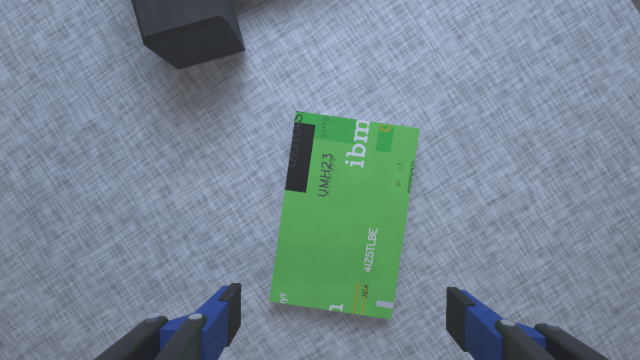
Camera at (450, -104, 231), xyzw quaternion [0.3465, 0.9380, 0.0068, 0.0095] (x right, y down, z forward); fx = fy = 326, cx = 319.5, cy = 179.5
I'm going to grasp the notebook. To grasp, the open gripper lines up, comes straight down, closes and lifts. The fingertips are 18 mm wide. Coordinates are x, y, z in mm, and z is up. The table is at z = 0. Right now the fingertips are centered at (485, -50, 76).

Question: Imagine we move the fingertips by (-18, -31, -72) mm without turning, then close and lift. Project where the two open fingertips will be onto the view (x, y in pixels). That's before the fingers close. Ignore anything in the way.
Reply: (258, 212) and (398, 214)

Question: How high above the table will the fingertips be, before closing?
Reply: 4 mm

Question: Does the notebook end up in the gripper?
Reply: No

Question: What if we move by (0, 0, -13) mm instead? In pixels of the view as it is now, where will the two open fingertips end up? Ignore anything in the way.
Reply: (247, 294) and (436, 297)
